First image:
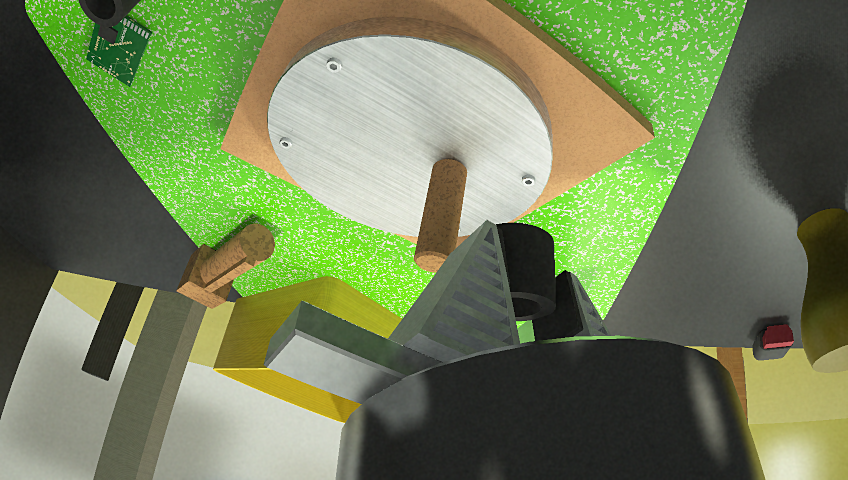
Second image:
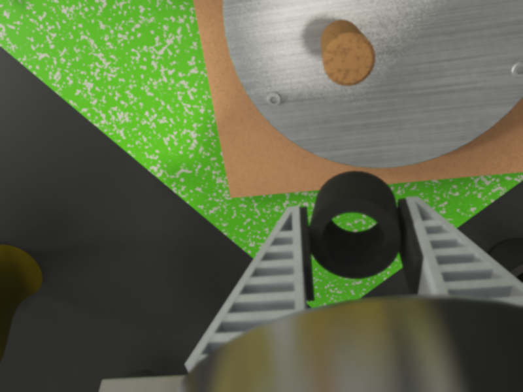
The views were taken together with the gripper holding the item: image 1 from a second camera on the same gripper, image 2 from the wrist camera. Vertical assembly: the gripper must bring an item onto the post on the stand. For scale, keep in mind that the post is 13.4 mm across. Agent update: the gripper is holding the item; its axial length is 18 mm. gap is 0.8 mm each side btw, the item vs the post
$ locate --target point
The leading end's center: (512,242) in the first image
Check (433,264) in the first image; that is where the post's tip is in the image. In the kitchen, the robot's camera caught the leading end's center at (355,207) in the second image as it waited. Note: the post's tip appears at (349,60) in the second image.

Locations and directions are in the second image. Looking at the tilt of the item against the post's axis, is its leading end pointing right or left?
right

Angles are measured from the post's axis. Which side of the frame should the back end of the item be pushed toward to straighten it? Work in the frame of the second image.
Right

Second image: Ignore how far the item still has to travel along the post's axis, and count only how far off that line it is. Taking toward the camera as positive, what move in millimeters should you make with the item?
37.9 mm

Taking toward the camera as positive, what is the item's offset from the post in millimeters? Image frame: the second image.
-37.9 mm

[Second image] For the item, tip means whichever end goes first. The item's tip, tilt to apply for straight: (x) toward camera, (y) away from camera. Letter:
x
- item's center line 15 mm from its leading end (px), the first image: (511,295)
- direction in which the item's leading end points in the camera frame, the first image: [0.09, -0.89, 0.46]
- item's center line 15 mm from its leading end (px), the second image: (353,233)
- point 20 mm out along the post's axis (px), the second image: (355,75)
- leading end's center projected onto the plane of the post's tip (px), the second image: (353,196)
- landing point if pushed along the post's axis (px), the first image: (514,219)

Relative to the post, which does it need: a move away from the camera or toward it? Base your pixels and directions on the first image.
away

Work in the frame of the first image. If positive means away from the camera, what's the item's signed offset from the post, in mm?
-31.4 mm
